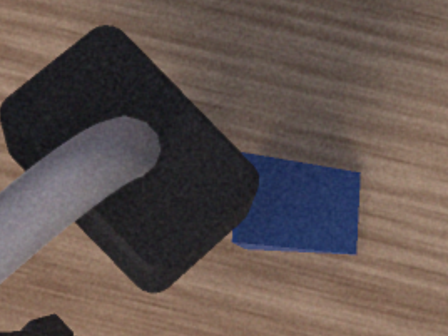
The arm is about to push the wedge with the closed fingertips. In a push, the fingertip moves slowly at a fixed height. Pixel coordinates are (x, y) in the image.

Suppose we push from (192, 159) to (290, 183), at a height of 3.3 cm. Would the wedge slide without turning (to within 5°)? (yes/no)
no
